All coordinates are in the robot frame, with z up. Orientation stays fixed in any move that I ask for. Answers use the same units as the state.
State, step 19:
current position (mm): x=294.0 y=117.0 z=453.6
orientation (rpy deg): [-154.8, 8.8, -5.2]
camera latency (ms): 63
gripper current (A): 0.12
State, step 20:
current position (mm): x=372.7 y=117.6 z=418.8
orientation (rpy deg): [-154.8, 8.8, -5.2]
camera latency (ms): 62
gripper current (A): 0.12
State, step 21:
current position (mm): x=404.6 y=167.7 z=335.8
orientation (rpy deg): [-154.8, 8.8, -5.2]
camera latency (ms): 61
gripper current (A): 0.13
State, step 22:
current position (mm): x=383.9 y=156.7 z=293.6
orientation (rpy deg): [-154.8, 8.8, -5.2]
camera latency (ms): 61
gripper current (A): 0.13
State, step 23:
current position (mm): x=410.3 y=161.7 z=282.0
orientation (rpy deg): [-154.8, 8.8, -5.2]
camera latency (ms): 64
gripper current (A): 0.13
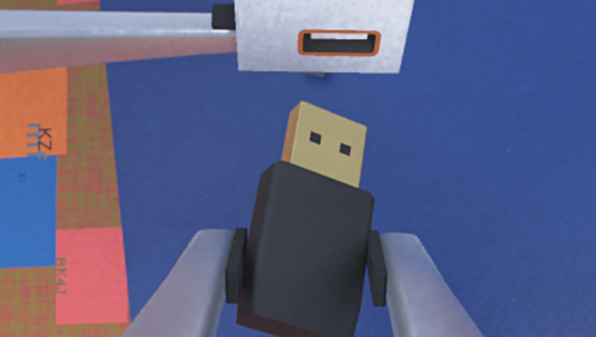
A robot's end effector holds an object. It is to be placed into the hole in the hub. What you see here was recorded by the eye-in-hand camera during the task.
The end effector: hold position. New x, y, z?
x=410.3 y=161.7 z=282.0
